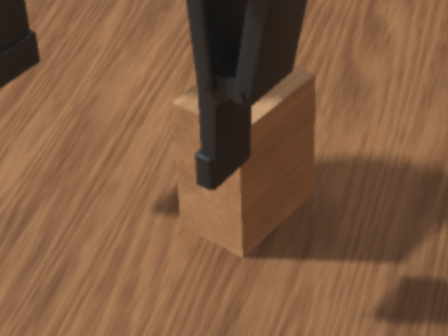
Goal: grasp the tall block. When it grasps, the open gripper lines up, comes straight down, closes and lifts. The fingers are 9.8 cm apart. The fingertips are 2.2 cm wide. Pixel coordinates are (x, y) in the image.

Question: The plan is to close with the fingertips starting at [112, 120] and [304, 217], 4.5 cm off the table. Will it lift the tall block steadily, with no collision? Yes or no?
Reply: Yes
